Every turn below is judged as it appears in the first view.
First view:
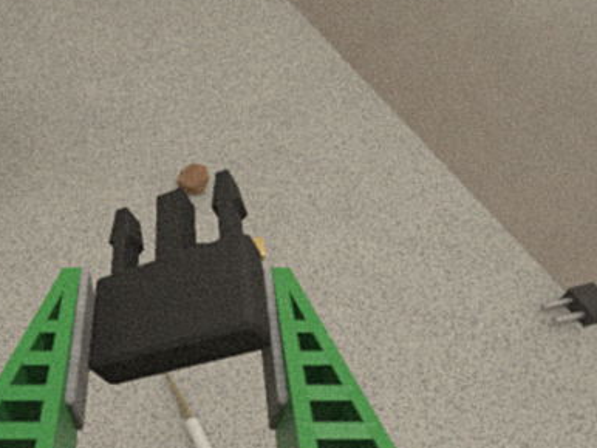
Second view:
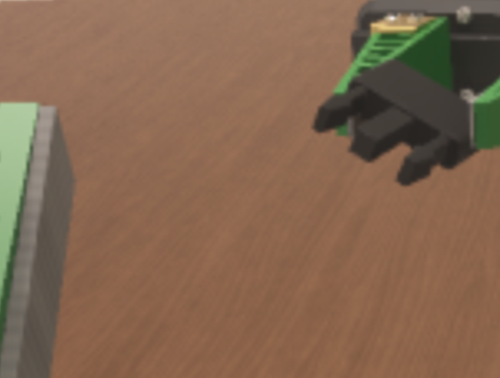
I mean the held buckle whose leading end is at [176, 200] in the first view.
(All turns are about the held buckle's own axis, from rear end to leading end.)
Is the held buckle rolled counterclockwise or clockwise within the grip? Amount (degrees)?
Counterclockwise, 27°

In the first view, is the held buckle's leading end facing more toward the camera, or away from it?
Away
